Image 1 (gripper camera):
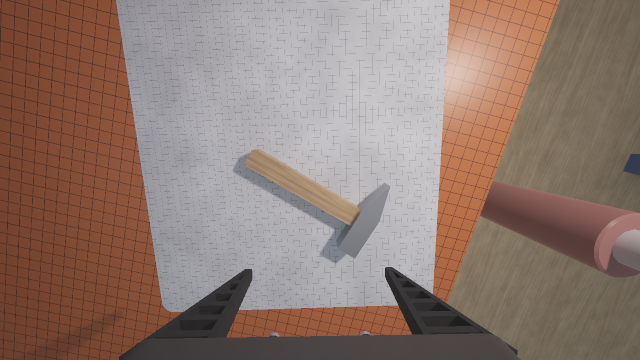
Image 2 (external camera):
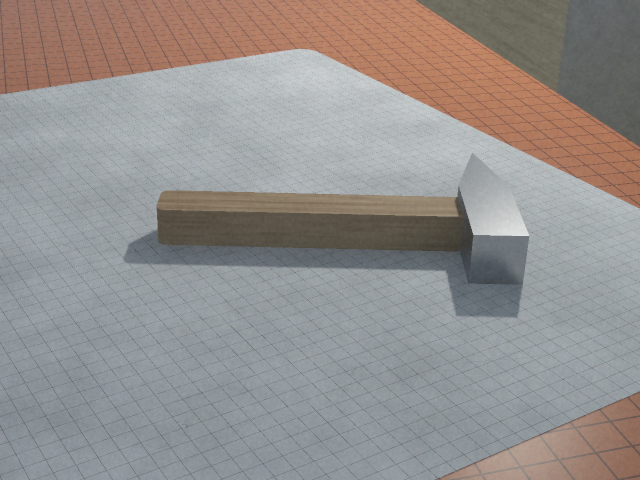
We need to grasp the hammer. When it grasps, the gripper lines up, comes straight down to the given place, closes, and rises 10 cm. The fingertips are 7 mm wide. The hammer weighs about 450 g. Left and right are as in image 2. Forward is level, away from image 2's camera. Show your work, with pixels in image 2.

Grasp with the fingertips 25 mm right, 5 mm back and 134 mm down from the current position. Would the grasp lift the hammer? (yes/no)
Open fingertips: (348, 253) and (502, 212)
Their height above the table: 17 mm
Way in: a finger hits the hammer at (508, 198).
Answer: no
